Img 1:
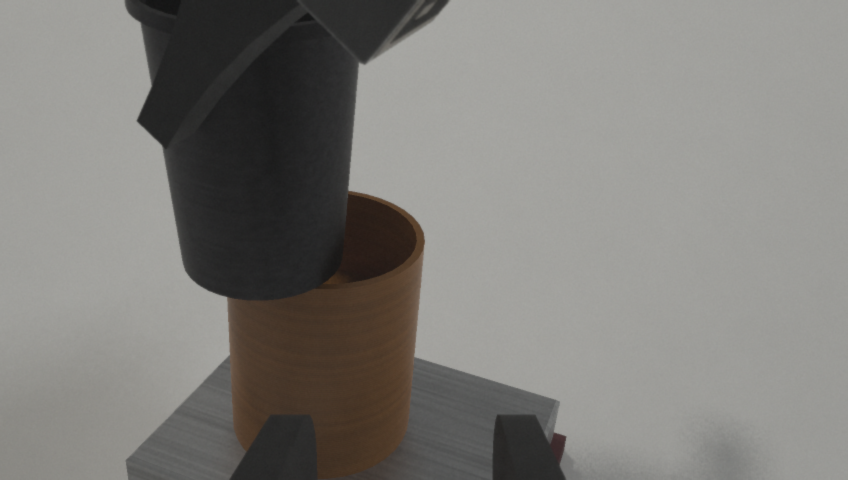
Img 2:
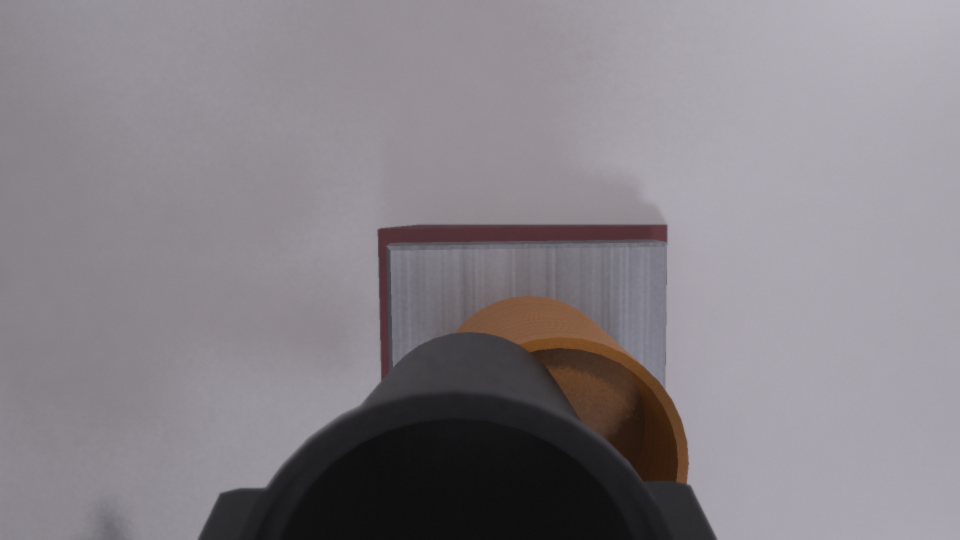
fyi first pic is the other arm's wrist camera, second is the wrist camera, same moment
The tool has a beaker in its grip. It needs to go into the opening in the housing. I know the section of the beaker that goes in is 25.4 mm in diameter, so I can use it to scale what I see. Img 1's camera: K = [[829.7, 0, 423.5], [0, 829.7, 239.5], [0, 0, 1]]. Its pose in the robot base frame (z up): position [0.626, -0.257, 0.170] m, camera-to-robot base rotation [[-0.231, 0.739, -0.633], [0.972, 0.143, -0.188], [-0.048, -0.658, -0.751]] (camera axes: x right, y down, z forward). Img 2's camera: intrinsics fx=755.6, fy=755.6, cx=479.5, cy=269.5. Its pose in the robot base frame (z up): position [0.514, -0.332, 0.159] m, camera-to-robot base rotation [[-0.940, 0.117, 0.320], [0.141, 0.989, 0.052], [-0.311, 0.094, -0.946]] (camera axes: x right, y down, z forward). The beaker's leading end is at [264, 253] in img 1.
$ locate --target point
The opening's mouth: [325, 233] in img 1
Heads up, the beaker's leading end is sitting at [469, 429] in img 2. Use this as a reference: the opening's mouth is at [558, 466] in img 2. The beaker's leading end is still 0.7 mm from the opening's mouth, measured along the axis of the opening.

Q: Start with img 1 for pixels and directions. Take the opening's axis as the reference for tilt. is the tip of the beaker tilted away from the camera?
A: yes

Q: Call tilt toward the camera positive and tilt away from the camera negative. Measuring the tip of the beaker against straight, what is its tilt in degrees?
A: -2.3°

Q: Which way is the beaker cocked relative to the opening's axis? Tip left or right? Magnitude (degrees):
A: right, 0.9°

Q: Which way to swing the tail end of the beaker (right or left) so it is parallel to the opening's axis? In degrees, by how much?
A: right, 0.9°

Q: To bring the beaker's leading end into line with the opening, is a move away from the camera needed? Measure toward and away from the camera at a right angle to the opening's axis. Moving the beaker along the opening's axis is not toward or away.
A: yes

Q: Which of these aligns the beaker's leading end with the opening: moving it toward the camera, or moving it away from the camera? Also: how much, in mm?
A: away, 7.5 mm

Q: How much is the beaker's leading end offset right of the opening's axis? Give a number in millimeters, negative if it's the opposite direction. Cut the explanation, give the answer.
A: -10.2
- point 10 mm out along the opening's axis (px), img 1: [327, 181]
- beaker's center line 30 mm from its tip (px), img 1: [256, 77]
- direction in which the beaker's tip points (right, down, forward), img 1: [-0.07, 0.84, 0.54]
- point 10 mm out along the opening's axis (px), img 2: [570, 497]
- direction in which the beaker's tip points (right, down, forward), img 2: [0.01, -0.10, 0.99]
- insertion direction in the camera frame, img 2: [-0.03, -0.09, 0.99]
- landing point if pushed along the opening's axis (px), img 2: [469, 428]
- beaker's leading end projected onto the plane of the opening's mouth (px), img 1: [264, 257]
